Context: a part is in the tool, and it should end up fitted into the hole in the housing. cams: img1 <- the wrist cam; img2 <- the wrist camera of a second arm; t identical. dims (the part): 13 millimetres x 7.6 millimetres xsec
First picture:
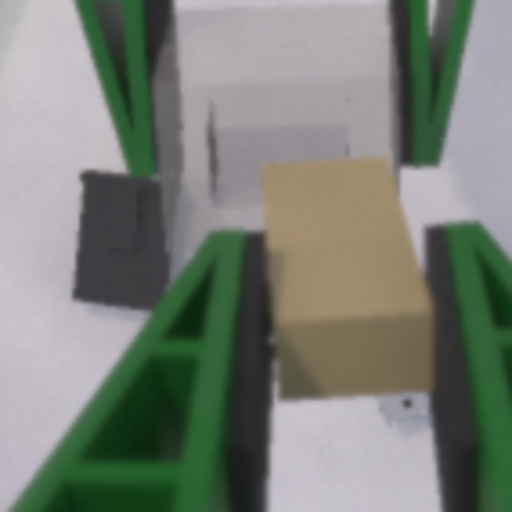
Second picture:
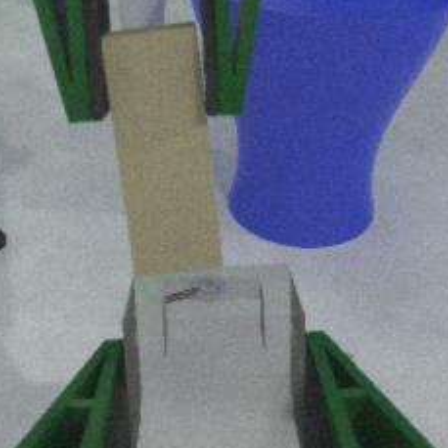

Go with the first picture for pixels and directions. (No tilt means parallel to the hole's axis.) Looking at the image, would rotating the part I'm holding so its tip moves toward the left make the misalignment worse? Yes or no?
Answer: Yes

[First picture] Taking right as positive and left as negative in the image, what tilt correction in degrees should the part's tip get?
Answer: 3.7°

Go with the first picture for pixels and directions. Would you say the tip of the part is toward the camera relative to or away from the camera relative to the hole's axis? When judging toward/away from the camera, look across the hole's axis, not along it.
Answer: Away

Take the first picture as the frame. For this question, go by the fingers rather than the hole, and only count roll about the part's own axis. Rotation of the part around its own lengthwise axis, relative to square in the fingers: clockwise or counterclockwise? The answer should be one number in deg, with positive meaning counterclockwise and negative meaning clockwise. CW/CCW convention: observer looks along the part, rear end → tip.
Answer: 0.1

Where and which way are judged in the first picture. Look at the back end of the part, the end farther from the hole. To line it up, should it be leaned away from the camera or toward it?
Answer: Away

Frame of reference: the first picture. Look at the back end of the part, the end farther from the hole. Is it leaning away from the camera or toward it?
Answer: Toward it
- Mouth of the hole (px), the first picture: [279, 168]
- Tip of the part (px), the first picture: [325, 194]
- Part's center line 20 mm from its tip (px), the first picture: [340, 278]
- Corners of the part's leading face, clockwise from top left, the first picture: [261, 163], [387, 156], [388, 223], [264, 231]
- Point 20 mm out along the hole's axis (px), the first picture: [274, 258]
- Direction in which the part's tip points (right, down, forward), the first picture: [-0.05, -0.19, 0.98]
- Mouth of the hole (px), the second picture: [212, 288]
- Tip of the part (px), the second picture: [179, 262]
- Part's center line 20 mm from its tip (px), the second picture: [162, 133]
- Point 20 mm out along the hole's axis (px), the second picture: [207, 158]
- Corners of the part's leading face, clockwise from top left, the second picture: [138, 257], [221, 248], [223, 267], [134, 276]
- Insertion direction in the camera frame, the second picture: [0.06, 0.98, 0.19]
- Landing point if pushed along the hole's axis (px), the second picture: [180, 286]
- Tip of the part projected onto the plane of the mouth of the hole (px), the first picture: [325, 177]

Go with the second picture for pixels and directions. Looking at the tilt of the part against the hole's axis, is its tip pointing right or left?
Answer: Right
